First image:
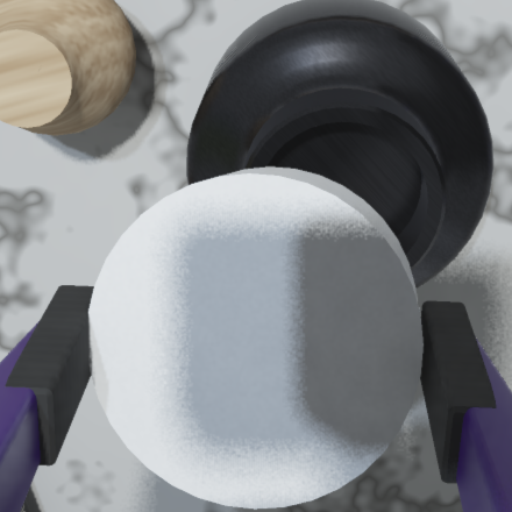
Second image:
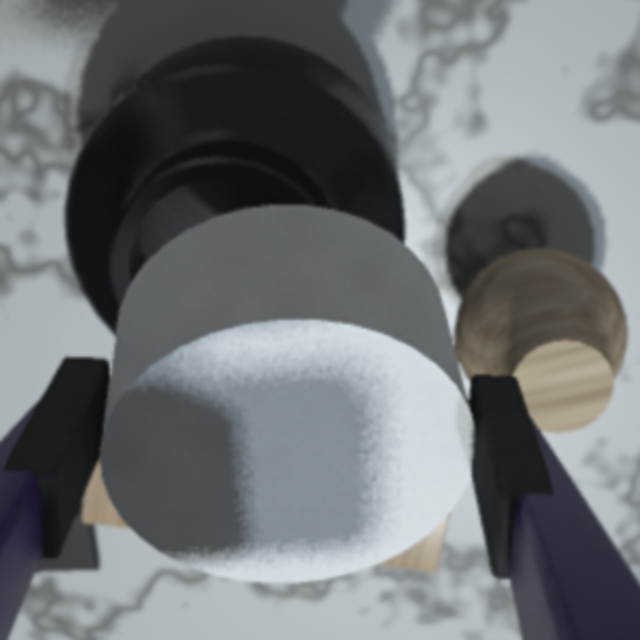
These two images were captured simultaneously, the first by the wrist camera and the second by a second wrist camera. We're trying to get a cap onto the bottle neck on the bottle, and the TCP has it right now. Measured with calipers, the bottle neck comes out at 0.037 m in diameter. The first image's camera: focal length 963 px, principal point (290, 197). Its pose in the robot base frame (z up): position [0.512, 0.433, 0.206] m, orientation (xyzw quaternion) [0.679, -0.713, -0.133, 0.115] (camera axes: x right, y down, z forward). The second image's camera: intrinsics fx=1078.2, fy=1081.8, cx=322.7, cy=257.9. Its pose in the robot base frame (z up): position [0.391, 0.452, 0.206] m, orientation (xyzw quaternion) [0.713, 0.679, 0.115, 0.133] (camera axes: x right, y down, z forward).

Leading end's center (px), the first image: (272, 311)
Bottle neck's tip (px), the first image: (342, 204)
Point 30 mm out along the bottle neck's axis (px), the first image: (349, 275)
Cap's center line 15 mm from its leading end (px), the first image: (258, 332)
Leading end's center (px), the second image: (283, 341)
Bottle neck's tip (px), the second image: (223, 270)
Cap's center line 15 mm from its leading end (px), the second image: (287, 425)
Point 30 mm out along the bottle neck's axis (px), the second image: (200, 351)
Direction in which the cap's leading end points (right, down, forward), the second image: [-0.07, -0.59, 0.80]
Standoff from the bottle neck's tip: 34.7 mm
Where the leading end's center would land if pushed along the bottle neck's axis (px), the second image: (294, 249)
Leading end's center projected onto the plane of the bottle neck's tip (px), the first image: (279, 222)
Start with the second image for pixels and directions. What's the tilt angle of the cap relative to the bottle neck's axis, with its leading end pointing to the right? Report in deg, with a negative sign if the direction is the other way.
-8.0
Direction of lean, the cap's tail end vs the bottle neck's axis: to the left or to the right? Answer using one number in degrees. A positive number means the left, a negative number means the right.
-8.0
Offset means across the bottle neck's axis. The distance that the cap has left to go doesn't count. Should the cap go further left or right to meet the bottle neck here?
left
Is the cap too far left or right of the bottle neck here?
right
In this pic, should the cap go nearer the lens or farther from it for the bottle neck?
Farther
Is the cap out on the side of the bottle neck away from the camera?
No
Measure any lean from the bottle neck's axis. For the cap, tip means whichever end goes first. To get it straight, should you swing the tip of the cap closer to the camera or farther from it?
farther
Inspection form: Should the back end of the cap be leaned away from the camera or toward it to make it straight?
The back end should be leaned 14.8° toward the camera.
